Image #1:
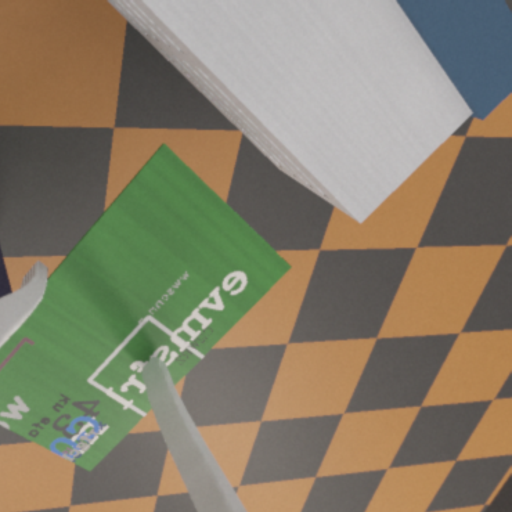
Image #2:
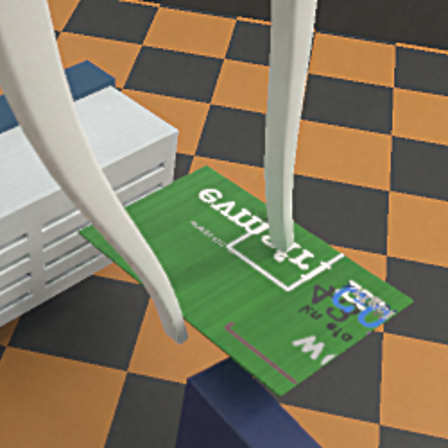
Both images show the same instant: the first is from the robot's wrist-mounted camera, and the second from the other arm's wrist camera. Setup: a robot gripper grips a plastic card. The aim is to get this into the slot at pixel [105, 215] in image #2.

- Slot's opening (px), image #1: (252,129)
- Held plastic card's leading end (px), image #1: (233,209)
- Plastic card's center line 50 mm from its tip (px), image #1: (104,349)
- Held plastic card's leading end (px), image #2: (144,197)
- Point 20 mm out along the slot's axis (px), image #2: (143,244)
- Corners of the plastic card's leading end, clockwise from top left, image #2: (81,229), (203,166), (202,168), (81,231)
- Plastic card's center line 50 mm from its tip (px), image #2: (254,277)
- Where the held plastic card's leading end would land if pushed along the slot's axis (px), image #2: (106,169)
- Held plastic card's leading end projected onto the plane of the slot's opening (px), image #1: (287,150)
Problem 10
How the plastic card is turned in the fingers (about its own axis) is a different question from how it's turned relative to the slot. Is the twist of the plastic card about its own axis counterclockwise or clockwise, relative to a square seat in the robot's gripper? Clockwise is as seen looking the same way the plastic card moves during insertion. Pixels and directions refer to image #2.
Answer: Clockwise
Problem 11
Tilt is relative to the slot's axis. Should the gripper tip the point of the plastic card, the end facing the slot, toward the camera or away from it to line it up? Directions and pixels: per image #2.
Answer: Toward the camera
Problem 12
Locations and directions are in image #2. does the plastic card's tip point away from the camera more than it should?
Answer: yes
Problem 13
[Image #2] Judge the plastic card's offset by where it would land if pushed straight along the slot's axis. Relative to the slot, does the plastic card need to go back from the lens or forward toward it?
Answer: Back from the lens, 14.2 mm.
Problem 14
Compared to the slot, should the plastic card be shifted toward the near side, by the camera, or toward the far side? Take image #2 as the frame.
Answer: Toward the far side, 14.2 mm.
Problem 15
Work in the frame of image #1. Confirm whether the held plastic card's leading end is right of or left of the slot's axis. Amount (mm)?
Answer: Right, 10.3 mm
